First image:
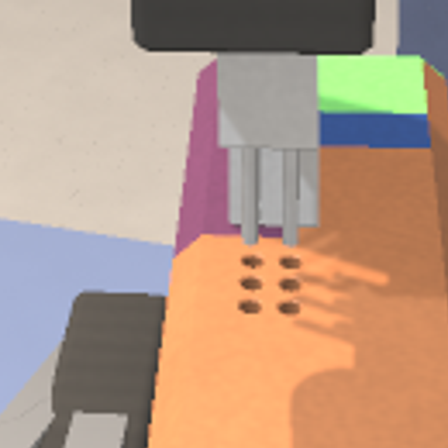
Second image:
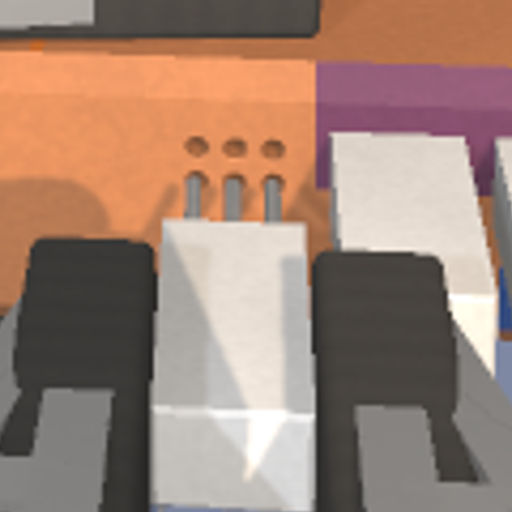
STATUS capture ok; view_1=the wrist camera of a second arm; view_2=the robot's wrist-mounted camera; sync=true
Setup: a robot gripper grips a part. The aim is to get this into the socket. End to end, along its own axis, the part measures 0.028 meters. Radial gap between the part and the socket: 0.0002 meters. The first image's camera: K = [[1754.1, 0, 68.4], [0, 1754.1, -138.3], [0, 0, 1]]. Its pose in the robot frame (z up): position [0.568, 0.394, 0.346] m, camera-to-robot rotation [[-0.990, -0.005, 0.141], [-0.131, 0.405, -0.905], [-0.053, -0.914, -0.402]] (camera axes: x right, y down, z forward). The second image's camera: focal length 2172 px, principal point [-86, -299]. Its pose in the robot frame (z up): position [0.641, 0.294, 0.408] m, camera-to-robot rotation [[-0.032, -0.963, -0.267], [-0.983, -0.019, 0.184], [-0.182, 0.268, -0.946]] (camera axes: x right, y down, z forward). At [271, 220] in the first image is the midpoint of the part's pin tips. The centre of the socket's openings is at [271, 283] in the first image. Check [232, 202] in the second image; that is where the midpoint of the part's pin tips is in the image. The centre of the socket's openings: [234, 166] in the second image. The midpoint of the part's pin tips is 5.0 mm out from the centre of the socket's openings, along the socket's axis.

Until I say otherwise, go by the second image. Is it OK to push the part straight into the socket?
Yes. It's lined up and straight, so slide it straight in.

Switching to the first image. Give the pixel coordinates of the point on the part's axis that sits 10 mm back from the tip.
[270, 84]

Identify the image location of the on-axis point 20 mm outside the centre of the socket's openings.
[269, 11]

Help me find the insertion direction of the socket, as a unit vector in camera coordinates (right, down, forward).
[0.05, 0.93, 0.37]

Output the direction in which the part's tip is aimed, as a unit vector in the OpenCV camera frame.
[0.05, 0.93, 0.36]

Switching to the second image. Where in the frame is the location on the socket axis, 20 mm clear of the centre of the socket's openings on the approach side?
[233, 327]

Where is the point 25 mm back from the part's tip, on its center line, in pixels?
[232, 427]

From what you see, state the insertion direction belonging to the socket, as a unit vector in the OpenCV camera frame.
[0.14, -0.27, 0.95]

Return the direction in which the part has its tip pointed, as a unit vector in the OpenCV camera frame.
[0.14, -0.27, 0.95]

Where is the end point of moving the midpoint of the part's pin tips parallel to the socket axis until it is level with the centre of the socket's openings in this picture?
[232, 166]

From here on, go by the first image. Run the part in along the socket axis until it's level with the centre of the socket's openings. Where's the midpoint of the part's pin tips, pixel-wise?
[271, 284]
